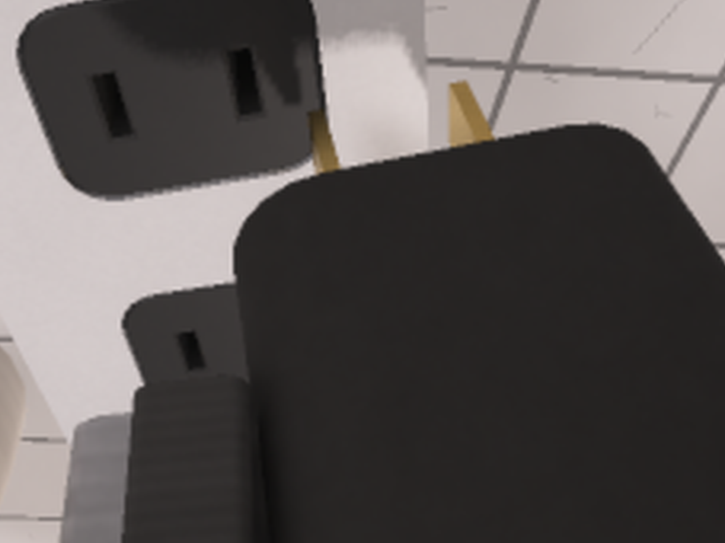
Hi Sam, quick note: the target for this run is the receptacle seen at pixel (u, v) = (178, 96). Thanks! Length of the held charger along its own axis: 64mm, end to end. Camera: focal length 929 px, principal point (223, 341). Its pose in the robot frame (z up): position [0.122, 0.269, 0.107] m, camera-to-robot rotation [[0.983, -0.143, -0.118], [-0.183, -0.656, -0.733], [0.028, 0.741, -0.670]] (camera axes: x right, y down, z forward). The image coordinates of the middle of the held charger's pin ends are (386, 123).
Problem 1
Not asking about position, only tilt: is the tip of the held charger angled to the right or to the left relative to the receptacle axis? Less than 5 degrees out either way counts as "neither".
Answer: neither
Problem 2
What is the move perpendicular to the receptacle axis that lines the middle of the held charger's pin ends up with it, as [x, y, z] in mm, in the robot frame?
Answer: [-18.6, 3.8, 0.0]
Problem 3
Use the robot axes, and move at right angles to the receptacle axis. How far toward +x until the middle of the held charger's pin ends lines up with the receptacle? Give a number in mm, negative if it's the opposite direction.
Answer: -18.6
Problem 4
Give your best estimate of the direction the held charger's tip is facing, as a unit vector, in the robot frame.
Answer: [-0.06, 0.00, -1.00]
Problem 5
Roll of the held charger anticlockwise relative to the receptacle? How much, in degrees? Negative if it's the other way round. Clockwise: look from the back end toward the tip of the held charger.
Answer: -1
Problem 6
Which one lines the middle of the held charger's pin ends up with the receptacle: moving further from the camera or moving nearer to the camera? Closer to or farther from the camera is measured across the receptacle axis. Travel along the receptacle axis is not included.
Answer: Nearer
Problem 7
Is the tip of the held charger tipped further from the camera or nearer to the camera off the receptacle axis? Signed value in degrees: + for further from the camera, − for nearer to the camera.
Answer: 0
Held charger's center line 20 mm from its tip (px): (441, 272)
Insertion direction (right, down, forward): [-0.03, -0.74, 0.67]
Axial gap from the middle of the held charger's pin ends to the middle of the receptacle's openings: 4.3 mm
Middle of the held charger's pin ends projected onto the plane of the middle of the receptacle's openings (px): (380, 96)
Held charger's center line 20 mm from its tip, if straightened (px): (424, 275)
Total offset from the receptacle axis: 19.0 mm
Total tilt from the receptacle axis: 4 degrees
